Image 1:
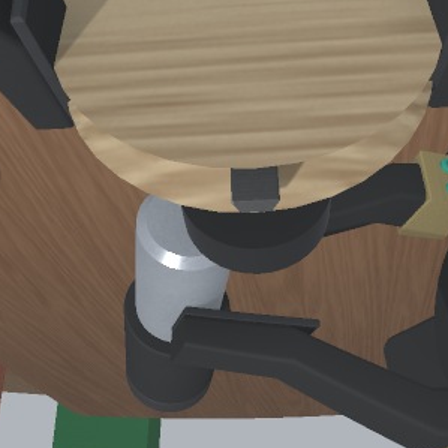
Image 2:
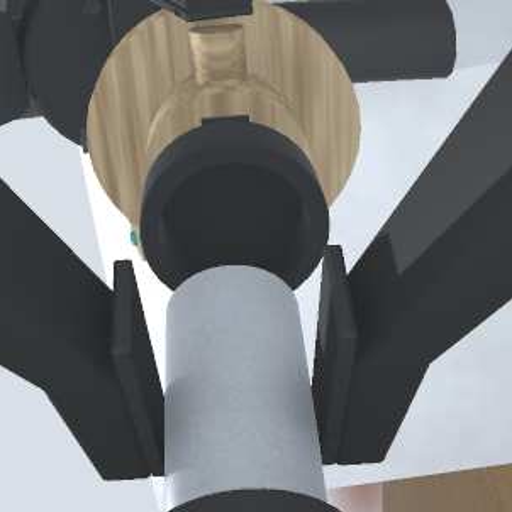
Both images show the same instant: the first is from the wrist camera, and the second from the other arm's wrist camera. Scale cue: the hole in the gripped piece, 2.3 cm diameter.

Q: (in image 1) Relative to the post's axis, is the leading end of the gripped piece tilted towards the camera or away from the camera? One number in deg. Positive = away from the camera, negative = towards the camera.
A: +2
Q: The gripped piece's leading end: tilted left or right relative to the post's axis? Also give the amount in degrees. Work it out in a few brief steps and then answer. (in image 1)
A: Leading end at (256, 209)
50 mm back along its center line: (246, 25)
If it were straight, that would be at (306, 25)
The difference has a component of 59.3 px left
At about 6.89 px/mm, that's 59.3 / 6.89 = 8.6 mm
Its back end leans asin(8.6 / 50) = 10° that way, so its leading end points right
So: Right, 10°
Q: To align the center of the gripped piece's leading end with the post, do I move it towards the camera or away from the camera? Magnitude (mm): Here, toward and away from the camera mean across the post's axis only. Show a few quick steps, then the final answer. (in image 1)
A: Image 1: leading end at (256, 209), post at (188, 219)
Image 2: leading end at (234, 231), post at (231, 307)
Let g be the gap along the axis, d the offset away from image 1's camera, and s the offset to the right in image 1
s ≈ 12.9 mm
In image 1 it looks 3.6 mm out along the axis: 0.52 g + 0.85 d - 0.08 s = 3.6
In image 2 it looks 1.3 mm across the axis (right is positive): 0.98 d - 0.19 s = 1.3
Solving: g = 2.7 mm, d = 3.8 mm
So: Towards, 3.8 mm
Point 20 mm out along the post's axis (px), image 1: (196, 160)
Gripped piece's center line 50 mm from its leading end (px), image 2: (223, 126)
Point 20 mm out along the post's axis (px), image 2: (226, 233)
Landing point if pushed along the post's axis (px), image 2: (235, 242)
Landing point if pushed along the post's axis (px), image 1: (254, 216)
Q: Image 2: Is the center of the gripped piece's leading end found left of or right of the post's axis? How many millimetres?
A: Right, 1.4 mm
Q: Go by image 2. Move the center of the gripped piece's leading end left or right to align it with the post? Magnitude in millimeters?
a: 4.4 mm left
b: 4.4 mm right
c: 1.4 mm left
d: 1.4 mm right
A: c
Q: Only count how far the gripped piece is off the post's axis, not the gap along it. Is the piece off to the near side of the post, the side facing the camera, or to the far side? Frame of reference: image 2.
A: near
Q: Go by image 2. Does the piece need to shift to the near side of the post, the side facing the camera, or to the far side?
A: far
